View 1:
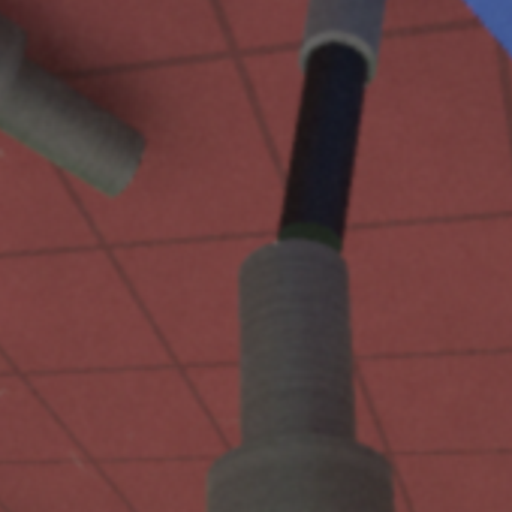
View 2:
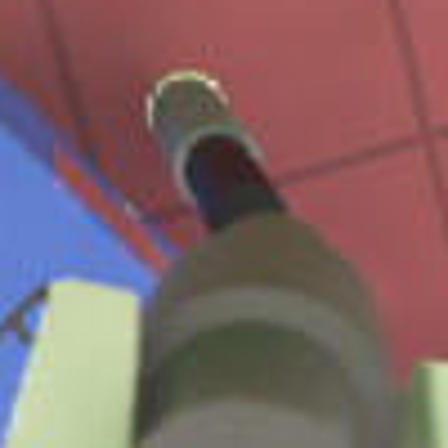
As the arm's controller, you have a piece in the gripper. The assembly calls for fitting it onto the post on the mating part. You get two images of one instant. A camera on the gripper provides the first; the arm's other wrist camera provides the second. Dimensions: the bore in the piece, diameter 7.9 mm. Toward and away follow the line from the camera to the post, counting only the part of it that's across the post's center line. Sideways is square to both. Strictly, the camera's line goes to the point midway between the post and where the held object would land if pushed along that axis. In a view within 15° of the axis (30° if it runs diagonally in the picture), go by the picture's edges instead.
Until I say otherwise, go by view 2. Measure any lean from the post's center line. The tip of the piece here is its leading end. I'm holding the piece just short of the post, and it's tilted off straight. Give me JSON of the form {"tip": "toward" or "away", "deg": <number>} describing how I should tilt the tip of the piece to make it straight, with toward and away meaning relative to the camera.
{"tip": "toward", "deg": 6.0}
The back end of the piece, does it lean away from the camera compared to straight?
No
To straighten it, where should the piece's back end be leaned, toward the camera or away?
It should be leaned away from the camera.
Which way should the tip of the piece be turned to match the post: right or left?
Left
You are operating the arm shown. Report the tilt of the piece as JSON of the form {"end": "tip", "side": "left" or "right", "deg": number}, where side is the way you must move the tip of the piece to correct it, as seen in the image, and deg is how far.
{"end": "tip", "side": "left", "deg": 7.1}
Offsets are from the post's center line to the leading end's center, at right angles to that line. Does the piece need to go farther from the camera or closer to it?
Closer to the camera, by 3.3 mm.
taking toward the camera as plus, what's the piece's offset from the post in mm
-3.3 mm
